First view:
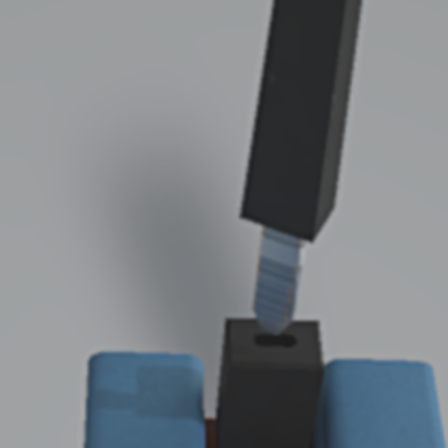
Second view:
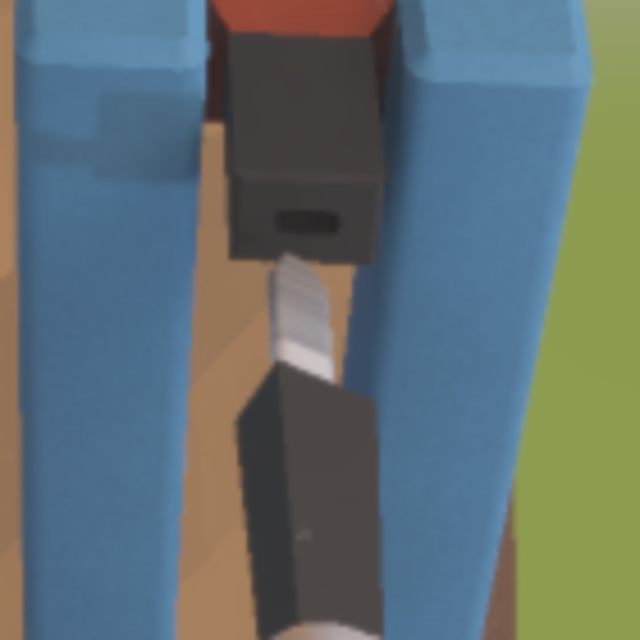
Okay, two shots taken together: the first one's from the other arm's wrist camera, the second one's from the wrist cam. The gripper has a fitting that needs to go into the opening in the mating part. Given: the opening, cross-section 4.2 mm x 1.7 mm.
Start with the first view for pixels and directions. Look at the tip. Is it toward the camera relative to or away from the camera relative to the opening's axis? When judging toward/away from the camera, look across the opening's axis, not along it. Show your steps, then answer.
The first view: tip at (270, 330), opening at (274, 340)
The second view: tip at (295, 262), opening at (306, 222)
Let g be the gap along the axis, d the offset away from the first view's camera, and s the offset to the right in the first view
s ≈ -0.5 mm
In the first view it looks 0.8 mm out along the axis: 0.71 g + 0.7 d = 0.8
In the second view it looks 2.2 mm out along the axis: 0.59 g - 0.77 d + 0.24 s = 2.2
Solving: g = 2.3 mm, d = -1.2 mm
=> Toward
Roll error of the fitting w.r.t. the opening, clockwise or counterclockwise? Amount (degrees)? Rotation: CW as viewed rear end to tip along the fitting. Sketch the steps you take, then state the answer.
Across its tip, its midline runs from (261, 326) to (279, 333)
Matched to the opening, that would run from (260, 329) to (280, 330)
So it's rolled about 26° clockwise
=> Clockwise, 26°
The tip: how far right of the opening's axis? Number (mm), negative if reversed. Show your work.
Tip at (270, 330), opening at (274, 340)
Gap along the axis ≈ 2.4 mm
Pushed straight in, it lands at (267, 348)
Its miss has a component of 5.6 px left
Scale that way ≈ 10.88 px/mm
Offset = 5.6 / 10.88 = 0.5 mm
=> -0.5
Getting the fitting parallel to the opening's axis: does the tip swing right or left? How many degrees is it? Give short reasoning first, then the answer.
Tip at (270, 330)
30 mm back along its center line: (314, 24)
If it were straight, that would be at (314, 24)
The difference has a component of 0.0 px right
At about 14.16 px/mm, that's 0.0 / 14.16 = 0.0 mm
Its rear end leans asin(0.0 / 30) = 0° that way
=> 0°
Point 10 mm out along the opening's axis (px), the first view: (287, 257)
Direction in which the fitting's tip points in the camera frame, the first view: [-0.08, 0.60, 0.80]
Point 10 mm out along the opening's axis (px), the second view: (314, 331)
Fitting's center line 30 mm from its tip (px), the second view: (319, 622)
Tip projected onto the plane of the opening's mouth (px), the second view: (293, 237)
